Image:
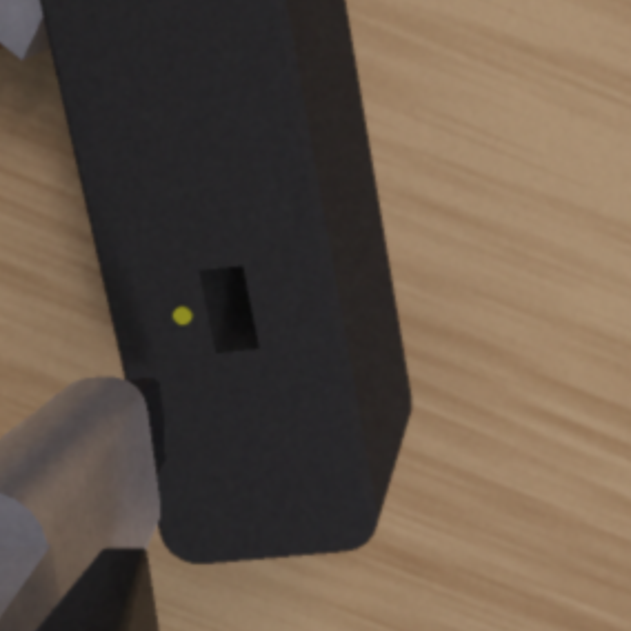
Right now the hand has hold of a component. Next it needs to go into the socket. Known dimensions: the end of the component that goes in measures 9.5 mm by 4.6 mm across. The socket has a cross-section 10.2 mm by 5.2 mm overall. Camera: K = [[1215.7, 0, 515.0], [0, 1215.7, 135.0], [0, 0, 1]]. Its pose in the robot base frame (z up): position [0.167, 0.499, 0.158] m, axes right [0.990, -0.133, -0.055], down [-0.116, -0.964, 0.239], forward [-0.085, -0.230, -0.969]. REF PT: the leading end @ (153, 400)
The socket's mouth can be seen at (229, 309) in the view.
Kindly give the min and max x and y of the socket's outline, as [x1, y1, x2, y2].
[198, 265, 259, 353]
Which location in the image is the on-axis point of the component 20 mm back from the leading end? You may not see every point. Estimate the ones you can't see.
(91, 485)
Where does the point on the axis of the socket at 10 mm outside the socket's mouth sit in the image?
(202, 345)
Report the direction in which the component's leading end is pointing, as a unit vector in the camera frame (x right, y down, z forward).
[0.00, -0.19, 0.98]
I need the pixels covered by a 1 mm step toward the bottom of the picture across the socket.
8.3
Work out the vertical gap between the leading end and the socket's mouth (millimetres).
6.1 mm
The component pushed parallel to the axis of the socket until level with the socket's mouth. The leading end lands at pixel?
(171, 376)
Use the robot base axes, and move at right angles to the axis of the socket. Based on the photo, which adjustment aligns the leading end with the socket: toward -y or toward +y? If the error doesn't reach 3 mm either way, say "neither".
+y
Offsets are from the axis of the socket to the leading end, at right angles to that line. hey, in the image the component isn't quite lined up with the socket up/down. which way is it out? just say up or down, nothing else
down
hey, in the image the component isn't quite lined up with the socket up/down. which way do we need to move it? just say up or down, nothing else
up
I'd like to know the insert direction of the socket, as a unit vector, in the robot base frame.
[0.00, 0.00, -1.00]
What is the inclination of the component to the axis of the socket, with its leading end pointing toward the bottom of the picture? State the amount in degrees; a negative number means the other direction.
3
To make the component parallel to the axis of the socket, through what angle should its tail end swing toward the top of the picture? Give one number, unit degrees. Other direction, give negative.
-3
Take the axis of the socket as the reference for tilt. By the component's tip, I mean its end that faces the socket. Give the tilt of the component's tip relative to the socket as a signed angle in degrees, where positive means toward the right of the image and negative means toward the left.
-3°
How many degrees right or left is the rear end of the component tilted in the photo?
3° right.
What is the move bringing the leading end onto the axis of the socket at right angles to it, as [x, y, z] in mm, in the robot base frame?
[8.4, 7.4, 0.0]
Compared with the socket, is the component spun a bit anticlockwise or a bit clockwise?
clockwise
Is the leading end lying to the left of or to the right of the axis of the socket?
Left
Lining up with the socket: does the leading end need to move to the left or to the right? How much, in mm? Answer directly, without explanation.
Right, 7.3 mm
